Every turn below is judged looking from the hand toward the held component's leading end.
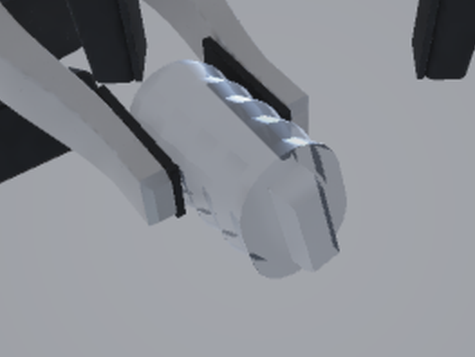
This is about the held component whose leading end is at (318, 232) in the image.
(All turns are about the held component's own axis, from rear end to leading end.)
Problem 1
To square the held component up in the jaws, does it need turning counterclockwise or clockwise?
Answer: Counterclockwise

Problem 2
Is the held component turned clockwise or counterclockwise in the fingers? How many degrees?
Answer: 9° clockwise
